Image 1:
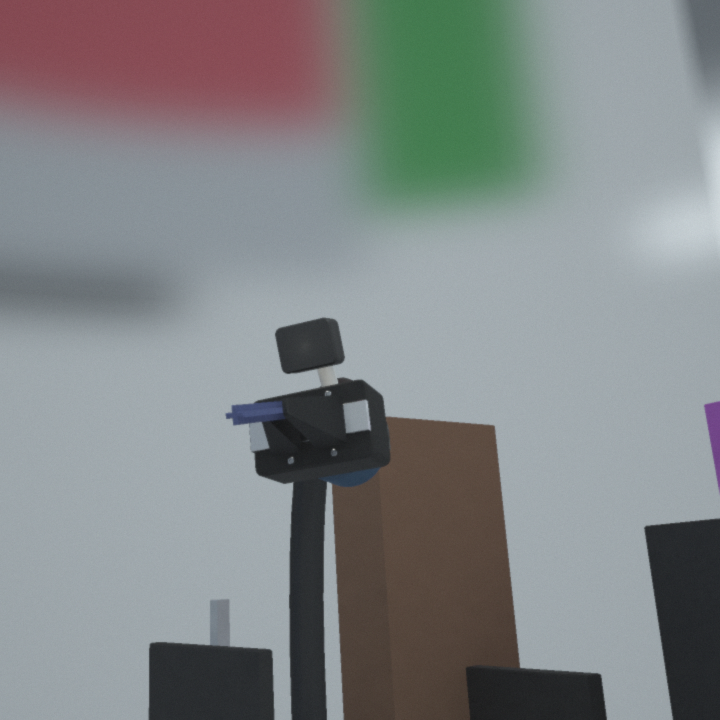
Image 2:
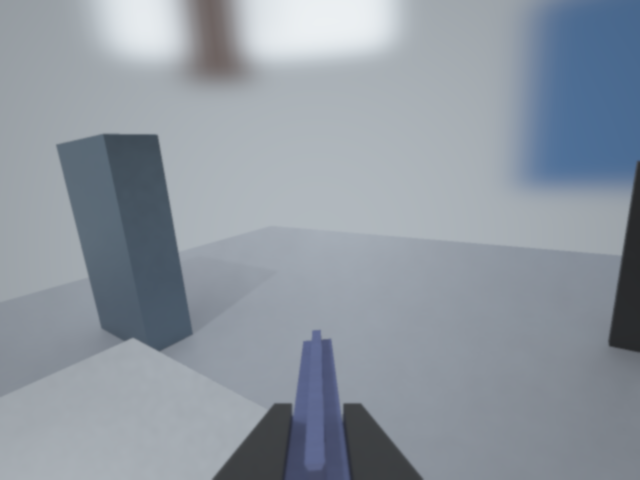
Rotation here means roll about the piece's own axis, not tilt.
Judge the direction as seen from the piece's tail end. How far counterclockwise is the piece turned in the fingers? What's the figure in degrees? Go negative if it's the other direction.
5.2

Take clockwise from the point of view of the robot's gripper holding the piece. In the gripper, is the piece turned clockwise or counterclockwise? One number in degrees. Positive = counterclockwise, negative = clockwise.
5.2

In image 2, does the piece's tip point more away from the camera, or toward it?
away
